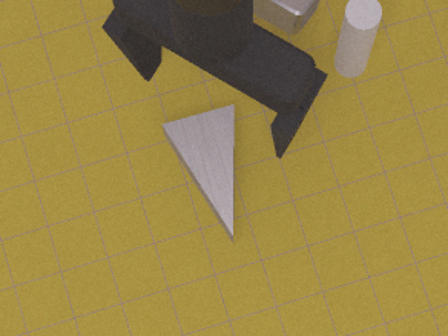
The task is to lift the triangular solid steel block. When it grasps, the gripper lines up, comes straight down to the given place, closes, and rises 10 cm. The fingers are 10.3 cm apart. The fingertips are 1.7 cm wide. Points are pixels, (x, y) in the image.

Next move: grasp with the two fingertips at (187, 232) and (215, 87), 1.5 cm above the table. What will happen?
It slips out of the fingers as they lift.
